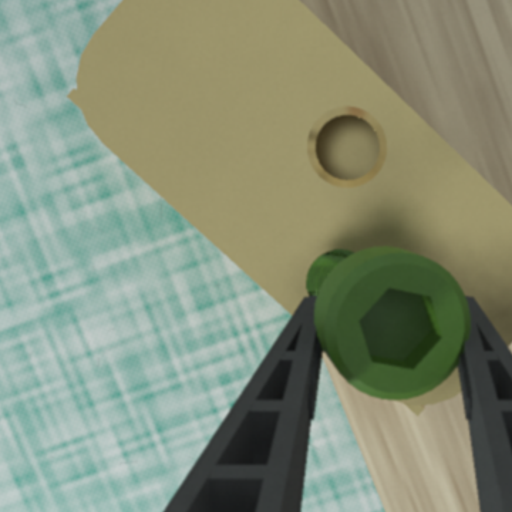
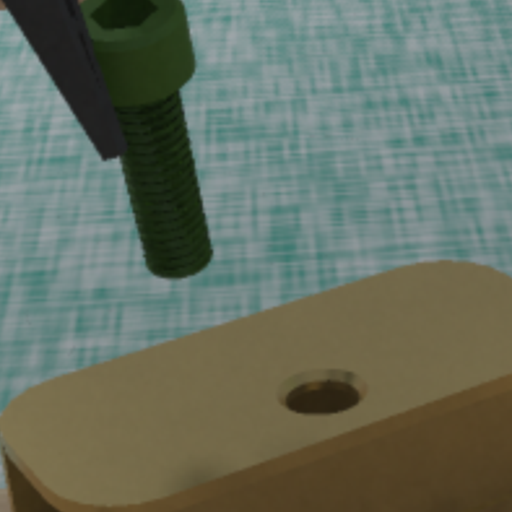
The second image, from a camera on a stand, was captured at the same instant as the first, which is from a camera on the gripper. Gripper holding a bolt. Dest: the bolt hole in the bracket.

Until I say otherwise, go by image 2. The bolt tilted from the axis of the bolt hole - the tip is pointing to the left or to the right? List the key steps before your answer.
Tip at (179, 259)
50 mm back along its center line: (136, 69)
If it were straight, that would be at (154, 45)
The difference has a component of 18.0 px to the left
At about 4.78 px/mm, that's 18.0 / 4.78 = 3.8 mm
Its tail end leans asin(3.8 / 50) = 4° that way, so its tip points to the right
So: Right
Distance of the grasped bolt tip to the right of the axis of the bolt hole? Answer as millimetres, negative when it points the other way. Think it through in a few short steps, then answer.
Tip at (179, 259), bolt hole at (322, 391)
Gap along the axis ≈ 30.6 mm
Pushed straight in, it lands at (193, 376)
Its miss has a component of 126.1 px to the left
Scale that way ≈ 4.29 px/mm
Offset = 126.1 / 4.29 = 29.4 mm
So: -29.4
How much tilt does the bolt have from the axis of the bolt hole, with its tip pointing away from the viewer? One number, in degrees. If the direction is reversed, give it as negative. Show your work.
If it were straight, the bolt would be seen about 64° from end-on
It's seen about 53° from end-on
Its tail end leans 64 - 53 = 11° toward the viewer, so its tip points away from the viewer
So: 11
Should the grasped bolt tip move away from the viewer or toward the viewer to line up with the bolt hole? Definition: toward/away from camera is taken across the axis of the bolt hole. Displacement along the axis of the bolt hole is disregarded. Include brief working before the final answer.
Tip at (179, 259), bolt hole at (322, 391)
Gap along the axis ≈ 30.6 mm
Pushed straight in, it lands at (193, 376)
Its miss has a component of 26.9 px away from the viewer
Scale that way ≈ 2.12 px/mm
Offset = 26.9 / 2.12 = 12.7 mm
So: Toward
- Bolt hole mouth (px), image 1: (347, 147)
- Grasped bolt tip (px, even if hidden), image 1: (338, 281)
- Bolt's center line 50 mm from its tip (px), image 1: (383, 315)
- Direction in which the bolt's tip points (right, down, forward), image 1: [-0.21, -0.16, 0.96]
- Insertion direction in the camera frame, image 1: [0.00, -0.16, 0.99]
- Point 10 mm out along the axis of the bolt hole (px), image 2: (319, 353)
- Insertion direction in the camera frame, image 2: [0.06, 0.83, 0.55]
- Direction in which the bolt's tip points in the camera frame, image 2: [0.11, 0.70, 0.71]
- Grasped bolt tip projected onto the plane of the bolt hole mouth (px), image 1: (344, 267)
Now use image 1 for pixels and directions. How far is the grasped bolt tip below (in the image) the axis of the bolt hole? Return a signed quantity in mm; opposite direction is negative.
32.0
